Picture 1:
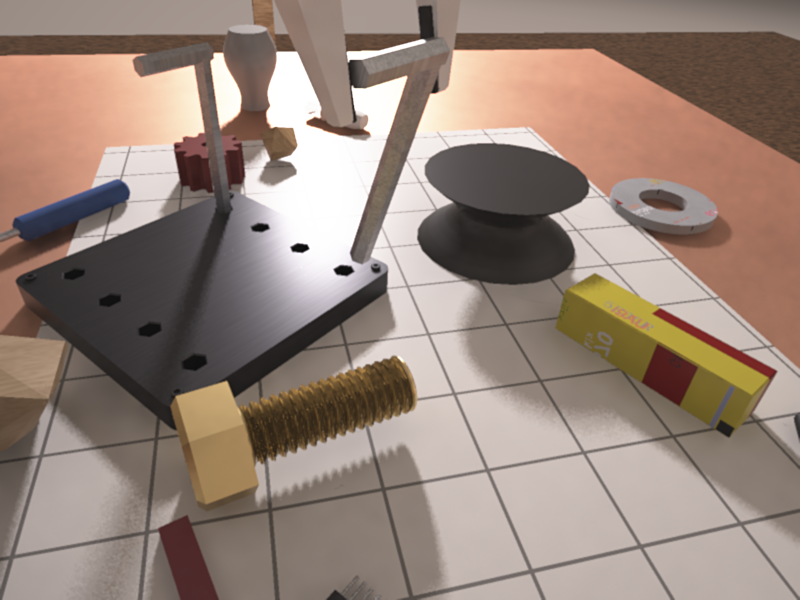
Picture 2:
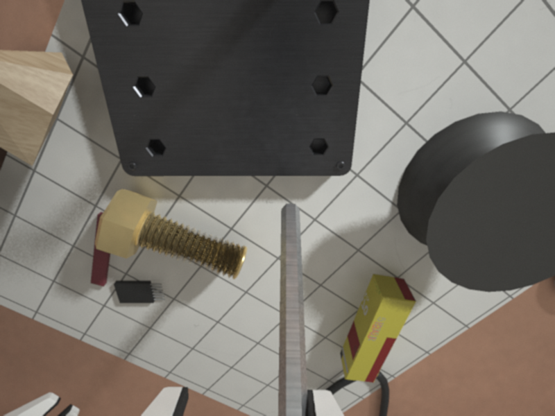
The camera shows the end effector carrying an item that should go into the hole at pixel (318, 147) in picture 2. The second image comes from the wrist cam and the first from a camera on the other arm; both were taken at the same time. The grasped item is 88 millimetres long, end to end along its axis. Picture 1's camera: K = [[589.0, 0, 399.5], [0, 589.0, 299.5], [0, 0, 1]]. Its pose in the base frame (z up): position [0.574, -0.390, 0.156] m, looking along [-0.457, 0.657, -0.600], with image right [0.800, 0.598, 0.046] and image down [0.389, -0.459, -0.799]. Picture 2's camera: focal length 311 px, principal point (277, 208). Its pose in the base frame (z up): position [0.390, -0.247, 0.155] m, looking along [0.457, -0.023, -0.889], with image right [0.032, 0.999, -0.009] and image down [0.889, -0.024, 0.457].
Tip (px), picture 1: (359, 257)
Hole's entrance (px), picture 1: (343, 270)
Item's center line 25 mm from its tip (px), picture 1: (375, 209)
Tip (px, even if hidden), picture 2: (290, 208)
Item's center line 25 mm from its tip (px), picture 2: (291, 255)
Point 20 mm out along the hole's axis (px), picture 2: (324, 161)
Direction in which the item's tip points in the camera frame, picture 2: [0.02, -0.72, 0.70]
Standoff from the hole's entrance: 22.2 mm
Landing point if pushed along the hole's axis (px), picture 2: (289, 188)
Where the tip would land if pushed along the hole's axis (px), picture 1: (358, 304)

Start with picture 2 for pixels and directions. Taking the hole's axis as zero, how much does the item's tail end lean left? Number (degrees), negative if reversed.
4.4

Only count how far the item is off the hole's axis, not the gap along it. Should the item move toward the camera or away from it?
toward

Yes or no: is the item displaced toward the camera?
No

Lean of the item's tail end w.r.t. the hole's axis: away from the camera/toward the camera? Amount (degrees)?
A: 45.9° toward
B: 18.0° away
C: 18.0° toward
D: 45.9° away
B
